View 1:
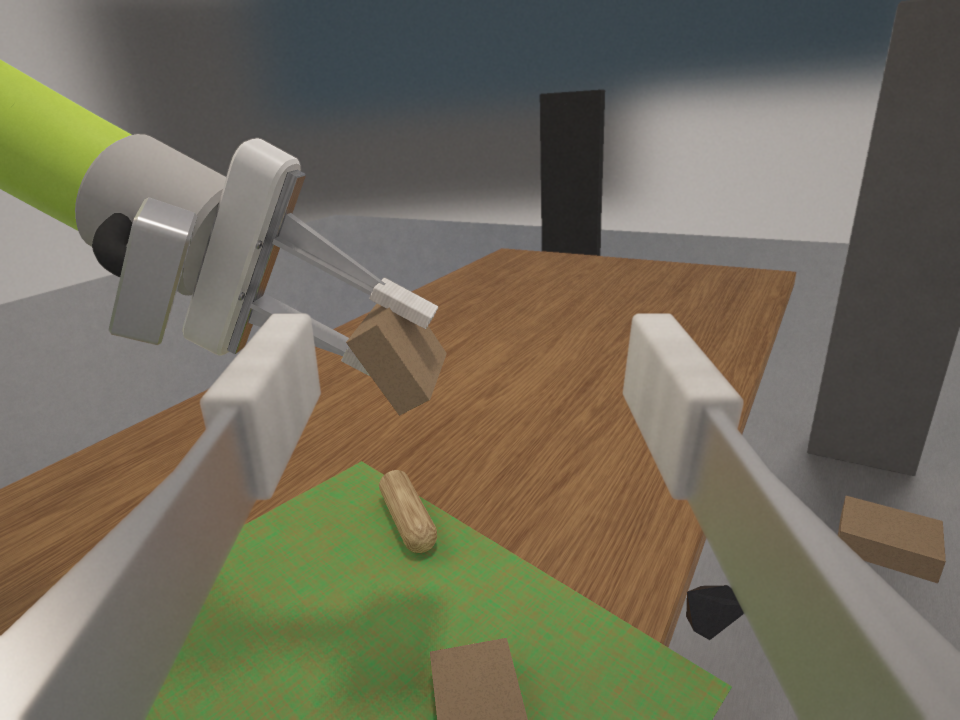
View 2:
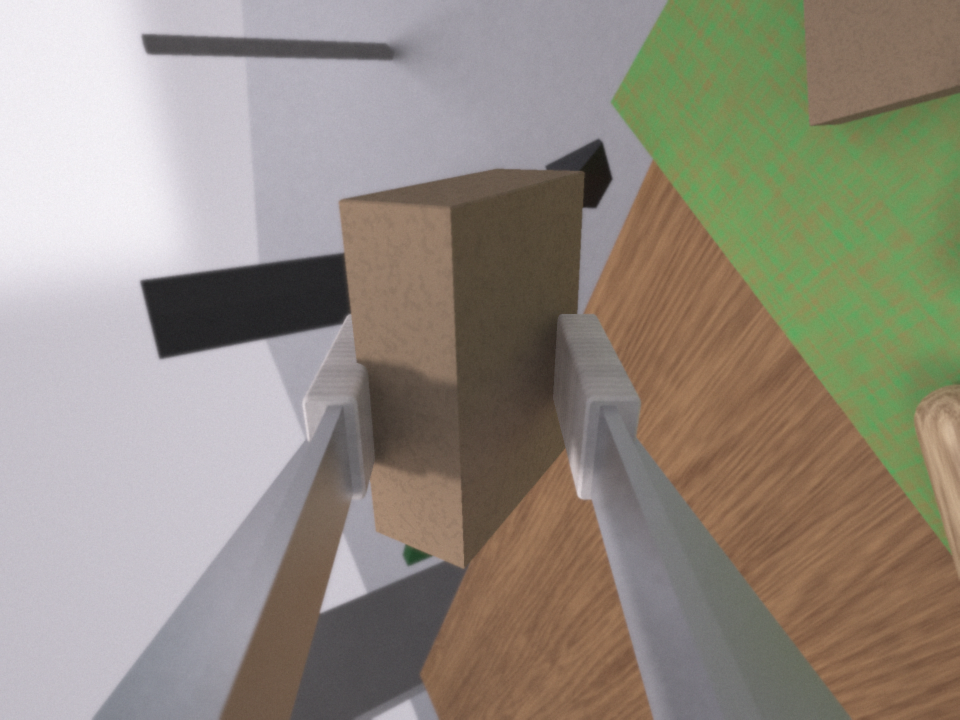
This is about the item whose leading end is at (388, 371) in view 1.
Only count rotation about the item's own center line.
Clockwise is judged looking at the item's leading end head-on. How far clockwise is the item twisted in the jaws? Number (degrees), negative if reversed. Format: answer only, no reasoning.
31
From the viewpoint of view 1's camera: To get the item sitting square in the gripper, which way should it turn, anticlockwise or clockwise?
Anticlockwise
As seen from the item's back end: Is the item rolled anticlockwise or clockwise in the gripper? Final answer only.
Anticlockwise
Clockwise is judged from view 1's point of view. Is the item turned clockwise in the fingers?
Yes
